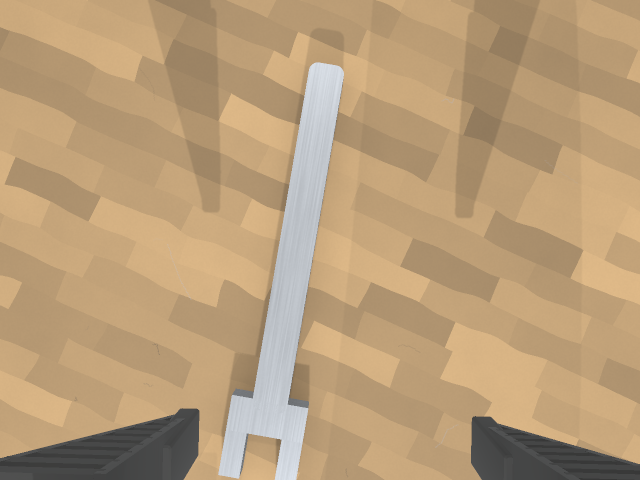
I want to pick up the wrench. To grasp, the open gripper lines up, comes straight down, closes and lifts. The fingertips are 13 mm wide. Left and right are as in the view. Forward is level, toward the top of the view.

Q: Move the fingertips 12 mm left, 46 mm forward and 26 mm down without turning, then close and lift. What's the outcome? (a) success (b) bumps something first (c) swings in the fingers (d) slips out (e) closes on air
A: e

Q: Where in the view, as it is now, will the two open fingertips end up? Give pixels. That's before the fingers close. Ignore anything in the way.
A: [186, 283] and [417, 289]
